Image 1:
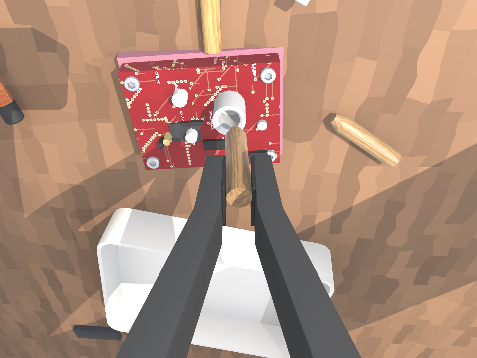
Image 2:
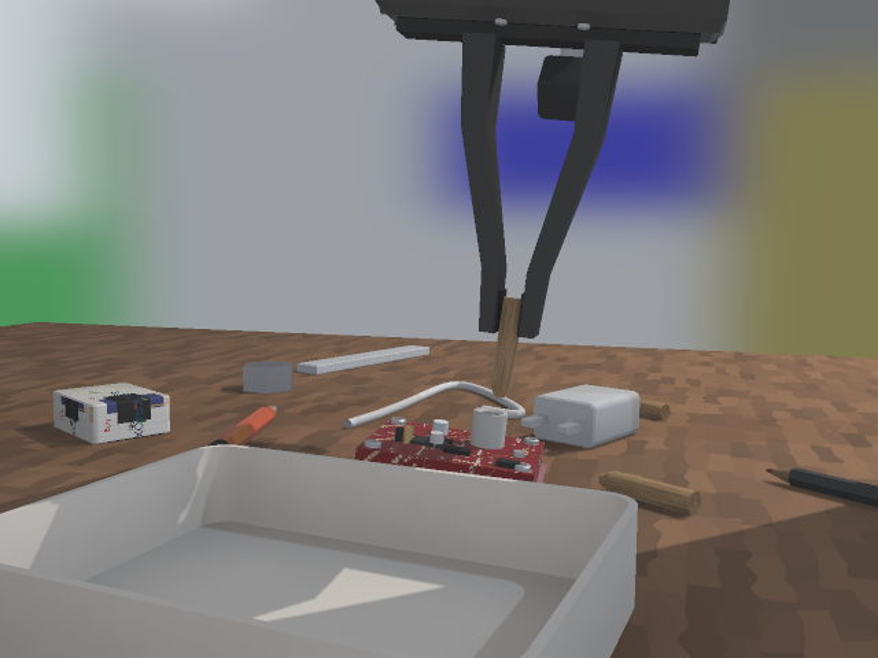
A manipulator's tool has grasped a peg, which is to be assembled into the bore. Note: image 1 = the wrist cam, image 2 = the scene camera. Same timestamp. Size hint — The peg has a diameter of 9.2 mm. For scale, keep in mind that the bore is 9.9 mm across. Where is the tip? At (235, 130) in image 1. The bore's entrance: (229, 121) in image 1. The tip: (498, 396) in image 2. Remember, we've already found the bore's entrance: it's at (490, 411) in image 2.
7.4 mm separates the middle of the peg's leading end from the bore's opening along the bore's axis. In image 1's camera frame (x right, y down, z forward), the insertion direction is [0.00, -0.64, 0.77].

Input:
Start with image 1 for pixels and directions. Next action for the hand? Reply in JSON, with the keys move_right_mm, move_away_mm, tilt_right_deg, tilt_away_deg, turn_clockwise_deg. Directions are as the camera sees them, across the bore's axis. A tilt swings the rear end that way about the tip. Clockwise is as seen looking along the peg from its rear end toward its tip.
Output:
{"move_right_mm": -2.8, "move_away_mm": -0.1, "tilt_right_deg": -2, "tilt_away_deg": 0, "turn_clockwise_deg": 0}

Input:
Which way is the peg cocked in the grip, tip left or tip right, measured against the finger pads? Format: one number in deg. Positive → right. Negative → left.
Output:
-2.2

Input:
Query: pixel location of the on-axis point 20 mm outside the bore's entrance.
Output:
(228, 146)

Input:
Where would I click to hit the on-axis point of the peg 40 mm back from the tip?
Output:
(238, 191)

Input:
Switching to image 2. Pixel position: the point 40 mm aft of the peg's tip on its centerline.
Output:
(513, 306)

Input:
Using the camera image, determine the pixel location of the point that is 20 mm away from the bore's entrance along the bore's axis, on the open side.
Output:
(496, 367)

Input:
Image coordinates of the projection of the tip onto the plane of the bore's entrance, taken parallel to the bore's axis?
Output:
(497, 412)

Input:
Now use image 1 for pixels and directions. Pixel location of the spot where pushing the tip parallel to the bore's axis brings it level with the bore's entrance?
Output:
(235, 121)
